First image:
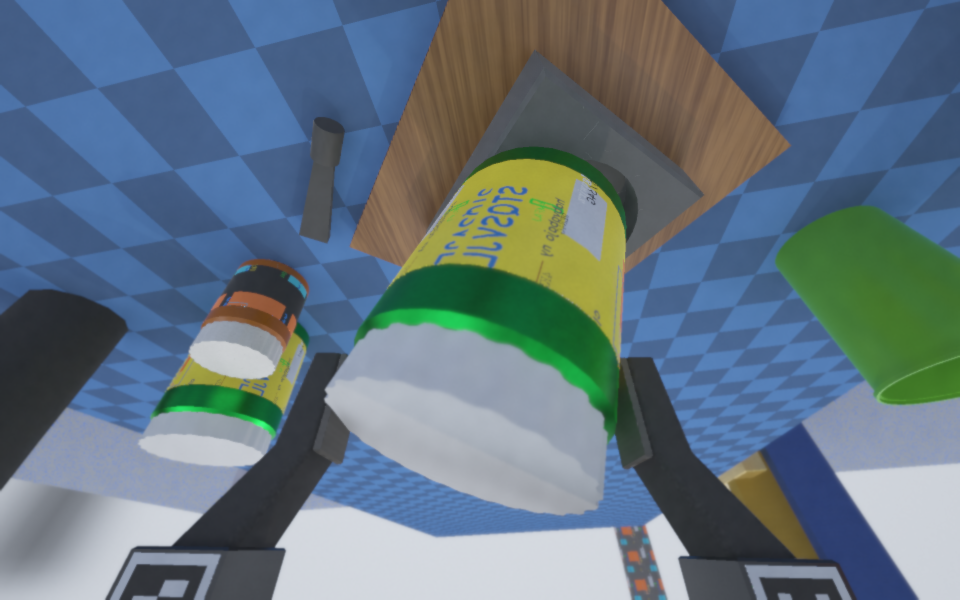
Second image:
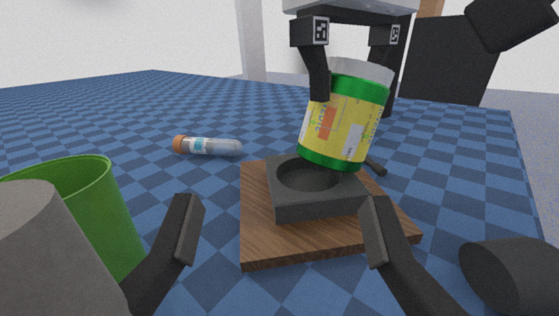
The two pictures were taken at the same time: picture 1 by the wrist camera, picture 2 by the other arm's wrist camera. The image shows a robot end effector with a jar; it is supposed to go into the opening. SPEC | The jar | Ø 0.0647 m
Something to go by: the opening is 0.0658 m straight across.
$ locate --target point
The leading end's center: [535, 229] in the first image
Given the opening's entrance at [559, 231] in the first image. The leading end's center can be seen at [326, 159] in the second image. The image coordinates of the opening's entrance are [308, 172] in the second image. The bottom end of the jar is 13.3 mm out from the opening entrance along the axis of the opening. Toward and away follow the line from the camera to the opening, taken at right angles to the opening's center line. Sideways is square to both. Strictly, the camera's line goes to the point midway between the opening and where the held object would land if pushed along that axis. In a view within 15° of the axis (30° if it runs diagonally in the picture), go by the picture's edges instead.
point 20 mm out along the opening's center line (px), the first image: [569, 262]
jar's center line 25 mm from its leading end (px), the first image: [520, 271]
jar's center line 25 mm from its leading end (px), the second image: [334, 135]
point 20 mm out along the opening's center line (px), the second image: [308, 154]
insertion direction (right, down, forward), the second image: [0.04, 0.87, 0.49]
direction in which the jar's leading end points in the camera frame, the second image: [-0.24, 0.93, 0.29]
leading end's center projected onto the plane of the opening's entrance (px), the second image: [326, 171]
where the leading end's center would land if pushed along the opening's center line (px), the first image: [530, 209]
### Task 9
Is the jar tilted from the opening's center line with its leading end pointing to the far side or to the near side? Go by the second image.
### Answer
near side
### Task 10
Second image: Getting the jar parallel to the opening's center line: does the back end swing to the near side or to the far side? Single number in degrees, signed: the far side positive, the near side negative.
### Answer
-15
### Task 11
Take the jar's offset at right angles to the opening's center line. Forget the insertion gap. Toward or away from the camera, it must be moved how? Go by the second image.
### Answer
Toward the camera
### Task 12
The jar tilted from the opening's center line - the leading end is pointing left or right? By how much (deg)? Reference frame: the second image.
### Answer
14° left
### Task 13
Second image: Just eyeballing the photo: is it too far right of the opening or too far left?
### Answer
It's too far right.
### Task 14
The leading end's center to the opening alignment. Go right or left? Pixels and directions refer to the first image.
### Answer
right
